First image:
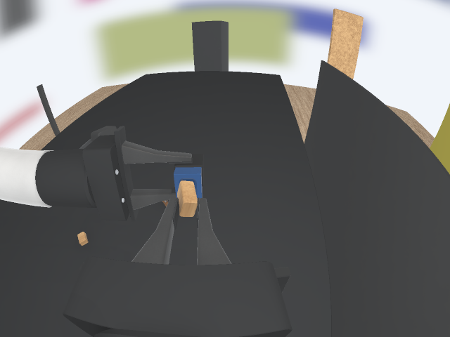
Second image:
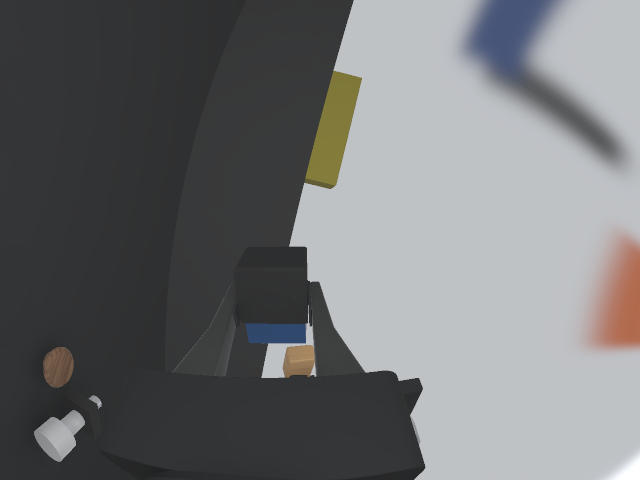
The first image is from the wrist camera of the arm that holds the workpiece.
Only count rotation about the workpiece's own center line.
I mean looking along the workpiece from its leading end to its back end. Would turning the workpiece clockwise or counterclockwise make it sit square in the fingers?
clockwise
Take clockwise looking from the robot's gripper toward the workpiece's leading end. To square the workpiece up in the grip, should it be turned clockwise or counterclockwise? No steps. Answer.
counterclockwise
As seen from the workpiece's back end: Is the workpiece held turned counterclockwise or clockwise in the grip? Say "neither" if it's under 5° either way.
clockwise
